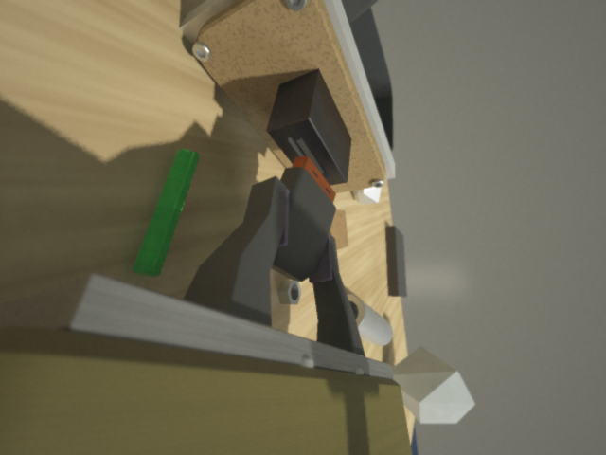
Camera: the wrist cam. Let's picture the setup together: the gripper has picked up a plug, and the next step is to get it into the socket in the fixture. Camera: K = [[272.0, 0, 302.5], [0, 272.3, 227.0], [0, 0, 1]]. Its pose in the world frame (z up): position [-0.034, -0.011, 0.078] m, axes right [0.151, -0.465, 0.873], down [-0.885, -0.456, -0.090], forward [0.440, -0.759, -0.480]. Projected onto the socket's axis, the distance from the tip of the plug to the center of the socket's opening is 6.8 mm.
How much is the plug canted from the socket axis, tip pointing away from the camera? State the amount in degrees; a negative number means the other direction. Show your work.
Tip at (317, 176)
30 mm back along its center line: (293, 245)
If it were straight, that would be at (306, 245)
The difference has a component of 3.6 px away from the camera
At about 1.06 px/mm, that's 3.6 / 1.06 = 3.4 mm
Its back end leans asin(3.4 / 30) = 7° that way, so its tip points towards the camera
=> -7
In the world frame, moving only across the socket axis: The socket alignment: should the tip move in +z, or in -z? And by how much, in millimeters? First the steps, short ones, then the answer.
Move right ≈ -3.9 mm, along [0.00, -0.53, 0.85]
Move away from the camera ≈ -1.5 mm, along [0.00, -0.85, -0.53]
z: -3.9 × 0.85 + -1.5 × -0.53 = -2.5 mm
=> -z, 2.5 mm
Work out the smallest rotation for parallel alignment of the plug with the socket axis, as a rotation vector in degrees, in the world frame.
[0, 11, -1]
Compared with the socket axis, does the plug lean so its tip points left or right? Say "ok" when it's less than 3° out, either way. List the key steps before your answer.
Tip at (317, 176)
30 mm back along its center line: (293, 245)
If it were straight, that would be at (306, 245)
The difference has a component of 12.7 px left
At about 2.8 px/mm, that's 12.7 / 2.8 = 4.5 mm
Its back end leans asin(4.5 / 30) = 9° that way, so its tip points right
=> Right
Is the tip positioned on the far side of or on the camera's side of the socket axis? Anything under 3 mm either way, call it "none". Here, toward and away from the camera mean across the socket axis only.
none
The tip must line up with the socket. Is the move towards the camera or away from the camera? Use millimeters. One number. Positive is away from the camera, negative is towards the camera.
-1.5
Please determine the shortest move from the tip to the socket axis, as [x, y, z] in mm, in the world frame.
[0.0, 3.3, -2.5]
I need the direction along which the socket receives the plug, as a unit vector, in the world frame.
[1.00, 0.00, 0.00]
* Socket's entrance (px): (310, 159)
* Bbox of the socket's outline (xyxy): [286, 134, 330, 180]
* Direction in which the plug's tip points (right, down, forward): [0.31, -0.89, 0.33]
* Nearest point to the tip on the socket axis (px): (307, 173)
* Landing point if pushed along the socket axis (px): (319, 163)
